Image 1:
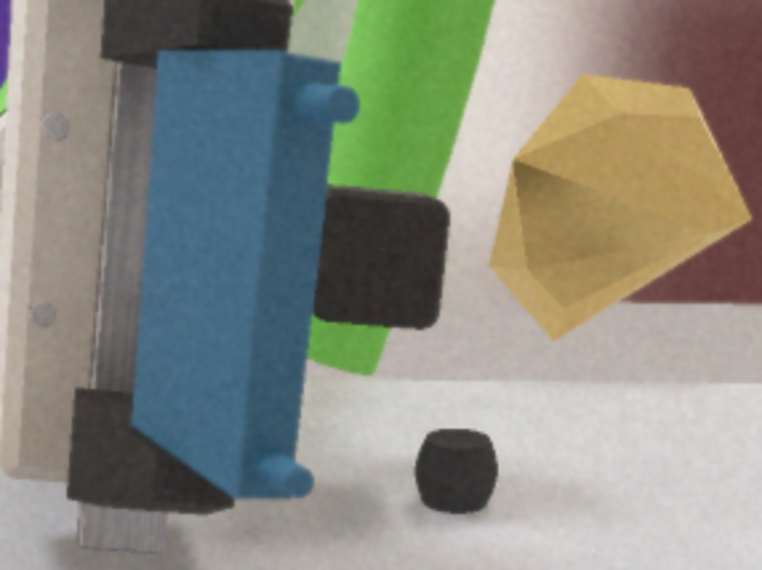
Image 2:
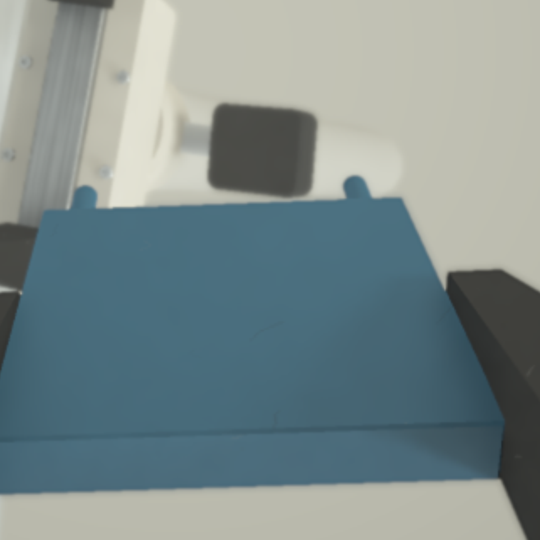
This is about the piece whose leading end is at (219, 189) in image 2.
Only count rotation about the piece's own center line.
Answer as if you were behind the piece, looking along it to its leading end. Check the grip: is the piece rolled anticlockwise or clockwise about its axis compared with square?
Clockwise
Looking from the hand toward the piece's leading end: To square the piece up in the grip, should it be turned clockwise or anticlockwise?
Anticlockwise
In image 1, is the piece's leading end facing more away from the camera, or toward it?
Toward
